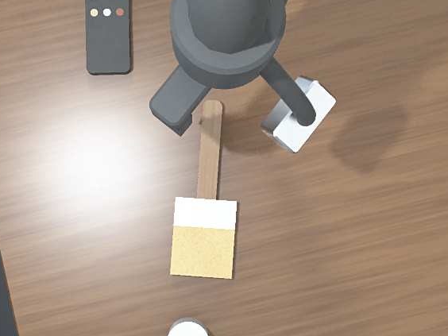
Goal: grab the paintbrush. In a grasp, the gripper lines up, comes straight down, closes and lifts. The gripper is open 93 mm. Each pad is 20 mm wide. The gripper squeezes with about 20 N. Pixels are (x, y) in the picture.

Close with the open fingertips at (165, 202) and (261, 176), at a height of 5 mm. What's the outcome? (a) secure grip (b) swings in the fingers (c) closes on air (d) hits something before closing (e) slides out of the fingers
a
